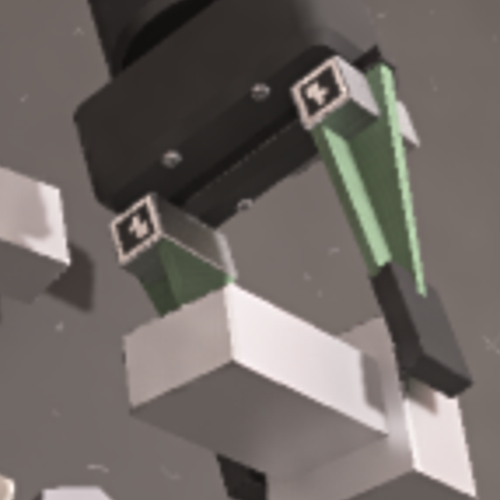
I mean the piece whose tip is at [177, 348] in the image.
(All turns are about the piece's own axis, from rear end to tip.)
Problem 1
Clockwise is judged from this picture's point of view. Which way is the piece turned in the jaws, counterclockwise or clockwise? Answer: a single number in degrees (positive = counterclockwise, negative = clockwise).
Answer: -12
